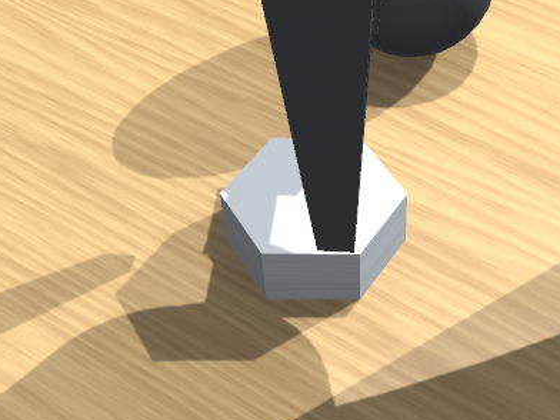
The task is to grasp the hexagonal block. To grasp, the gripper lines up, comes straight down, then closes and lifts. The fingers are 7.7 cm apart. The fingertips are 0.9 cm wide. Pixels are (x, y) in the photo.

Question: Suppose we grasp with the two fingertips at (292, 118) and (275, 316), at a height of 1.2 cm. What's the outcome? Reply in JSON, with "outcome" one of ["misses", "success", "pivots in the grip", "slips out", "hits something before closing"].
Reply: {"outcome": "success"}
